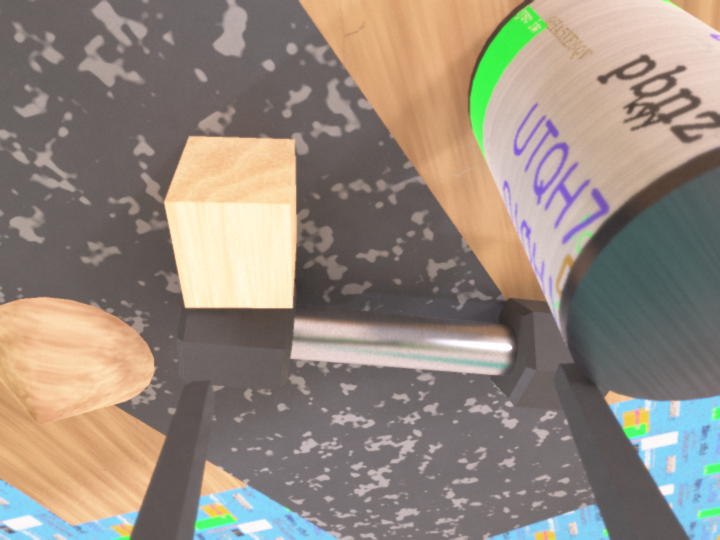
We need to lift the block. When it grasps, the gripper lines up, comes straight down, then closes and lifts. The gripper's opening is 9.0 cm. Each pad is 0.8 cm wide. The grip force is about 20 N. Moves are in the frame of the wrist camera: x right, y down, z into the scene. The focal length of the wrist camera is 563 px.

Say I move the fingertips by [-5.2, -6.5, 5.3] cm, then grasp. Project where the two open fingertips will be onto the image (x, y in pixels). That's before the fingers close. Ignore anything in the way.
[105, 174] and [359, 164]

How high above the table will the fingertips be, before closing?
1.6 cm

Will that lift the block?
Yes

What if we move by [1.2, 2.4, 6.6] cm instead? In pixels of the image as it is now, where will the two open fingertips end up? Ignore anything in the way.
[289, 413] and [526, 401]

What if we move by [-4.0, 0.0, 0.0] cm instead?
[57, 388] and [403, 371]

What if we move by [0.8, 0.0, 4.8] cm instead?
[271, 359] and [530, 346]
